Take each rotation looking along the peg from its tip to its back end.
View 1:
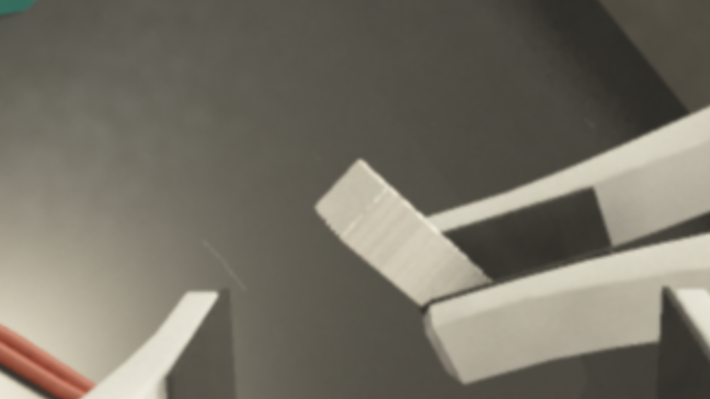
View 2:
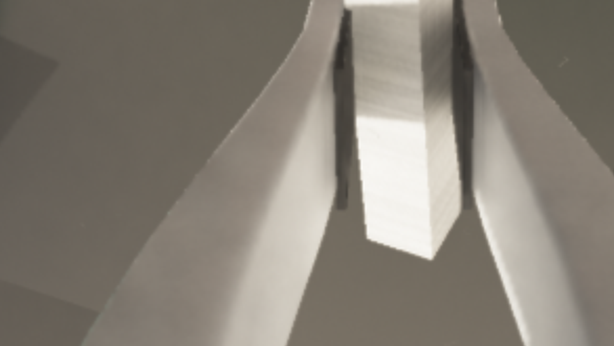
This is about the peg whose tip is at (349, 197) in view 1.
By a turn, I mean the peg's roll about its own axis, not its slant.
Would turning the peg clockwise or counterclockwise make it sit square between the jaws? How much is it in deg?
26° clockwise
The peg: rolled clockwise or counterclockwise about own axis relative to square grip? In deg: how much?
26° counterclockwise
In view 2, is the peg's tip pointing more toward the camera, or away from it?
Away
